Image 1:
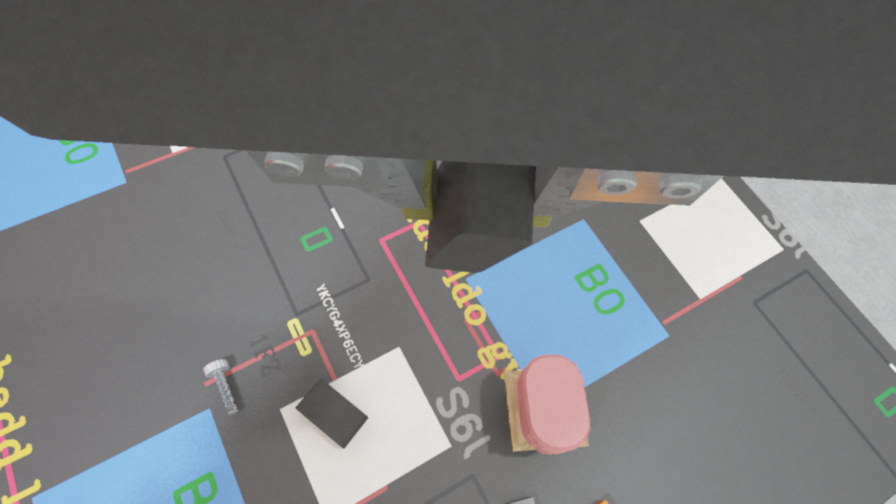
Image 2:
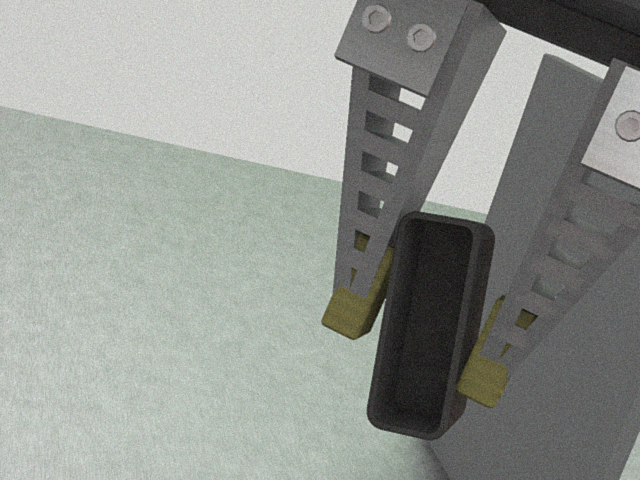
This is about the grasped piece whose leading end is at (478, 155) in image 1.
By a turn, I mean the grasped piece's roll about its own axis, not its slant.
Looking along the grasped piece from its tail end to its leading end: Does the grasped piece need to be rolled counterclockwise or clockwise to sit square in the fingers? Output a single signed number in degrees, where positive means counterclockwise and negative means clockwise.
+15
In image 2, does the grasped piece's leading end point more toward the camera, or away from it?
toward
